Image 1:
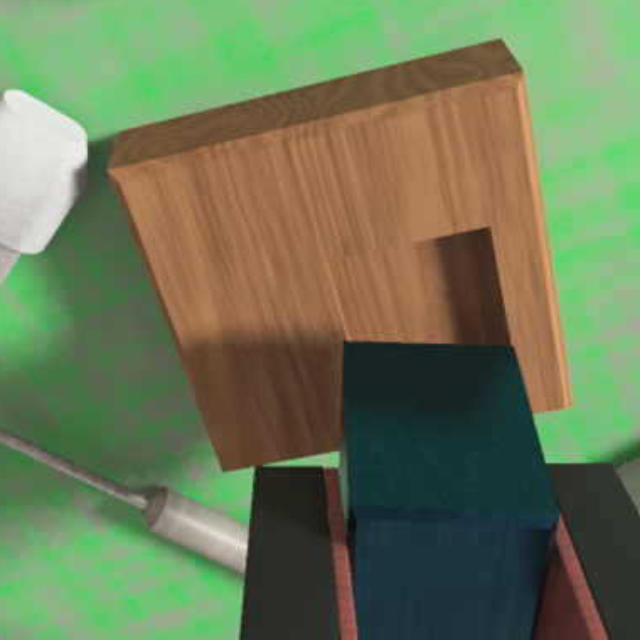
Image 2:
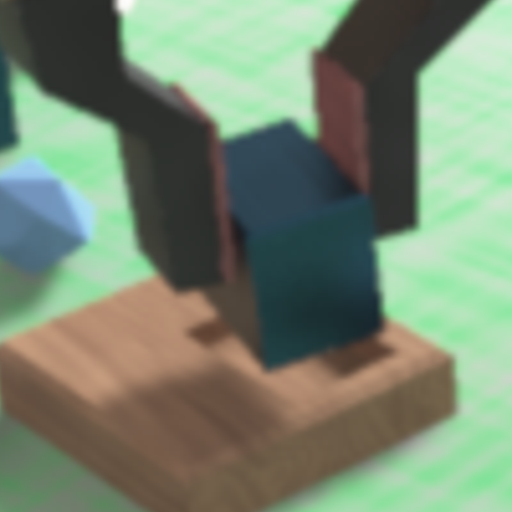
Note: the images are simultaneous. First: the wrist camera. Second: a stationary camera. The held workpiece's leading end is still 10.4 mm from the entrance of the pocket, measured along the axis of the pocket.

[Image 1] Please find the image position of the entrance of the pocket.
(427,332)
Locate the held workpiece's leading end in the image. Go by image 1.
(419,422)
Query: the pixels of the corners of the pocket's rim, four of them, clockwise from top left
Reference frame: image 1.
(325,261), (490,226), (521,398), (371,426)
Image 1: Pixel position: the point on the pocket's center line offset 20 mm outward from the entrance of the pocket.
(453,433)
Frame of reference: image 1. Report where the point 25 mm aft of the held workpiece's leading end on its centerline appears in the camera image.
(439,586)
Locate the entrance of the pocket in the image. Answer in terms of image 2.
(289,342)
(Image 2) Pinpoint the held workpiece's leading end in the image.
(290,313)
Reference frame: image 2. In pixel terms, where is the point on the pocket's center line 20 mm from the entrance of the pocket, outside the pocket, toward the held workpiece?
(280,241)
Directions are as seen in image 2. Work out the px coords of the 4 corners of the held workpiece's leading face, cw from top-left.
(201,291), (309,255), (380,335), (269,374)
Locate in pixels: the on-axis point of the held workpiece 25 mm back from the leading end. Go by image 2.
(272,187)
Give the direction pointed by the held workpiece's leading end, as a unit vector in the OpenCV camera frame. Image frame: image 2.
[0.05, 0.80, 0.60]
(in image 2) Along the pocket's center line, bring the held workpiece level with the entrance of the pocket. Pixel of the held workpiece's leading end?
(294,365)
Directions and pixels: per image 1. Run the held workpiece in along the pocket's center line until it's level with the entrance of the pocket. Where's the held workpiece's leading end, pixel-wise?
(408,372)
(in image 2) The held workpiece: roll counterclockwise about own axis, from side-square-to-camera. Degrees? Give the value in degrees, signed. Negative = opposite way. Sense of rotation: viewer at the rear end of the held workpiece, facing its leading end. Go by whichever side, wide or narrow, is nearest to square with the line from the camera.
19
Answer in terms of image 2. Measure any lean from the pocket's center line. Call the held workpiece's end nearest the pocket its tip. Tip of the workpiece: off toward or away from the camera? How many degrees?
Away, 3°
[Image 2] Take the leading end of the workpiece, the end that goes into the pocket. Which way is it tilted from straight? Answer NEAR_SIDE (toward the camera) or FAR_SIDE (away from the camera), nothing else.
FAR_SIDE
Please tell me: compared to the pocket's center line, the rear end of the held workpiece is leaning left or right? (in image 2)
left
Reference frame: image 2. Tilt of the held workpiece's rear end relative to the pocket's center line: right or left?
left
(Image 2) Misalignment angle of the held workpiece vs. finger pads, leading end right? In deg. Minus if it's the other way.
4
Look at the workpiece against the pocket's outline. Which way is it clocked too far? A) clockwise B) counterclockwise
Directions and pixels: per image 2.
A
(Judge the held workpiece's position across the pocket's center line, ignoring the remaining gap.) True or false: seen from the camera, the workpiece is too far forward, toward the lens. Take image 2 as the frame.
True
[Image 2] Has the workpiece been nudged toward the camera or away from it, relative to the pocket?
Toward it
